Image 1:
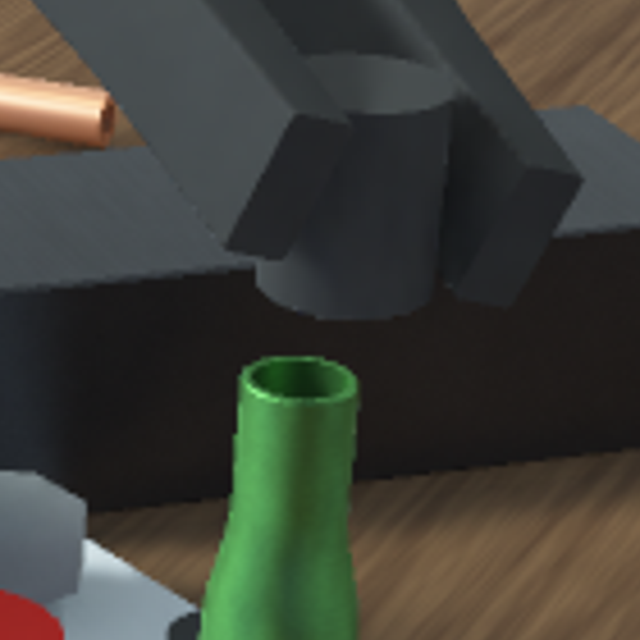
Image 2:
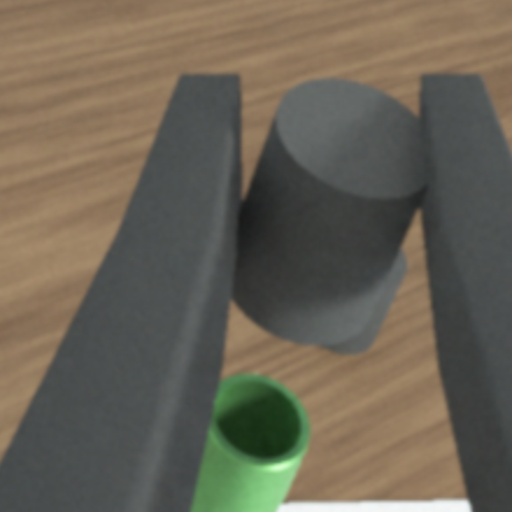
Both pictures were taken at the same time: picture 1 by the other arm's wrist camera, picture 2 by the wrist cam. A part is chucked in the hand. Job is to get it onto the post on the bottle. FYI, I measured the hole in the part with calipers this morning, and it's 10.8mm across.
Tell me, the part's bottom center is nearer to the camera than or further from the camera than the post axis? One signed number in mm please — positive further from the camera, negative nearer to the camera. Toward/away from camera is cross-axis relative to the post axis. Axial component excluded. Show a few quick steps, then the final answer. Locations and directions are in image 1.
Image 1: bottom at [343, 287], post at [300, 378]
Image 2: bottom at [297, 282], post at [258, 418]
Let g be the gap along the axis, d the offset away from image 1's camera, and s the offset to the right in image 1
s ≈ 3.0 mm
In image 1 it looks 8.0 mm out along the axis: 0.91 g + 0.41 d = 8.0
In image 2 it looks 12.0 mm out along the axis: 0.66 g - 0.73 d + 0.17 s = 12.0
Solving: g = 11.3 mm, d = -5.5 mm
Final answer: -5.5

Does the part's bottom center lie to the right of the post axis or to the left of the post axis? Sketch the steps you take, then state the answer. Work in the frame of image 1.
Bottom at [343, 287], post at [300, 378]
Gap along the axis ≈ 11.2 mm
Pushed straight on, it lands at [332, 408]
Its miss has a component of 34.9 px to the right
Scale that way ≈ 11.73 px/mm
Offset = 34.9 / 11.73 = 3.0 mm
Final answer: right

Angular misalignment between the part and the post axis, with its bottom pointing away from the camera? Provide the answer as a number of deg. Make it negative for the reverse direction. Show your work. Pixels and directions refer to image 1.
Bottom at [343, 287]
10 mm back along its center line: [354, 177]
If it were straight, that would be at [353, 177]
The difference has a component of 0.2 px further from the camera
At about 4.26 px/mm, that's 0.2 / 4.26 = 0.0 mm
Its tail end leans asin(0.0 / 10) = 0° that way
Final answer: 0
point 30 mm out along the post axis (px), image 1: [327, 53]
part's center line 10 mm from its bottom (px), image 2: [329, 204]
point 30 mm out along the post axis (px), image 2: [360, 181]
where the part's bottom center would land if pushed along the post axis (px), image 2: [263, 363]
